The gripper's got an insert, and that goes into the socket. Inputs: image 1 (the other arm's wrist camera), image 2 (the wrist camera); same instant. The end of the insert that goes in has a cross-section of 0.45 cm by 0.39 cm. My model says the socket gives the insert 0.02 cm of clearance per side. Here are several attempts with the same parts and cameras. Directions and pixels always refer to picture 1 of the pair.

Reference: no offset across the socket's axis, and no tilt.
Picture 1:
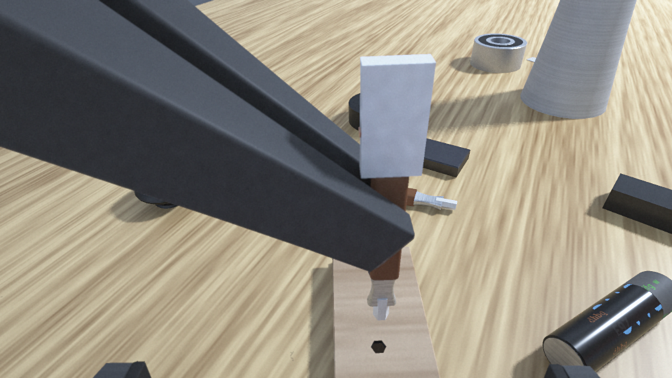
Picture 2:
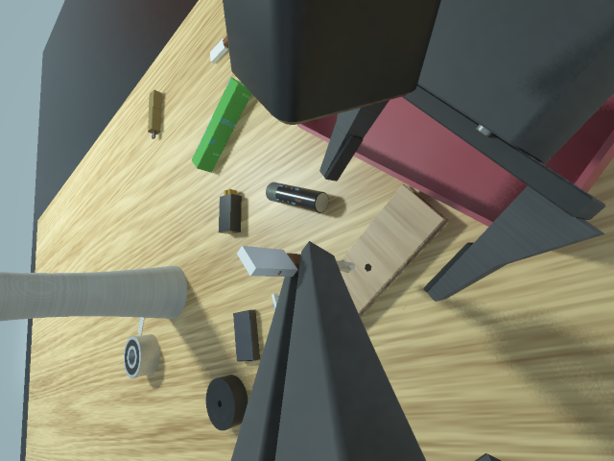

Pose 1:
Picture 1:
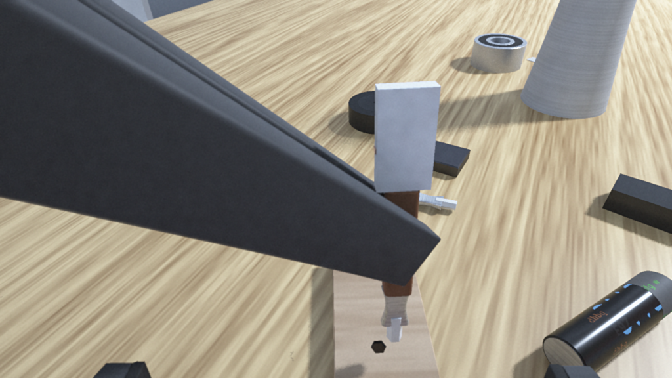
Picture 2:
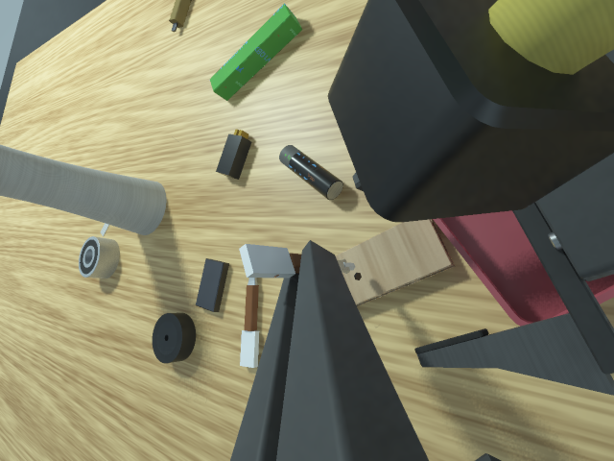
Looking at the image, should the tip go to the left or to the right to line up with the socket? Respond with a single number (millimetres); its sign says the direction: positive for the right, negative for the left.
-4
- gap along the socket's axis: 10 mm
